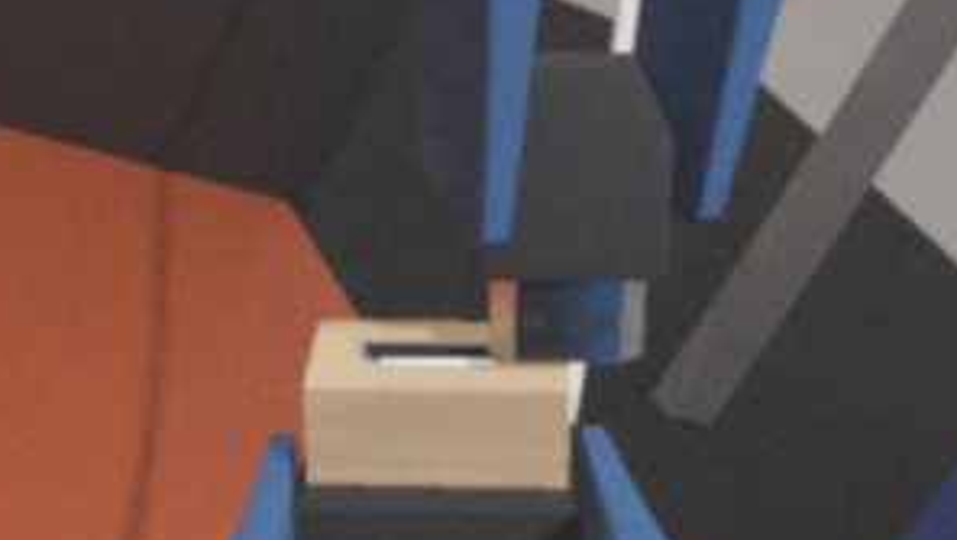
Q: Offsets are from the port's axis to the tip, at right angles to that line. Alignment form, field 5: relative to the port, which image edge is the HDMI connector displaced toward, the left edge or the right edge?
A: Right edge
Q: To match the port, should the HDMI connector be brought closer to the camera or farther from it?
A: Farther
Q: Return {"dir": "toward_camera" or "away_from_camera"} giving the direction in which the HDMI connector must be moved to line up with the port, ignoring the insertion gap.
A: {"dir": "away_from_camera"}
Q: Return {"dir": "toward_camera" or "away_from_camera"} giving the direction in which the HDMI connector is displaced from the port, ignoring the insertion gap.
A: {"dir": "toward_camera"}
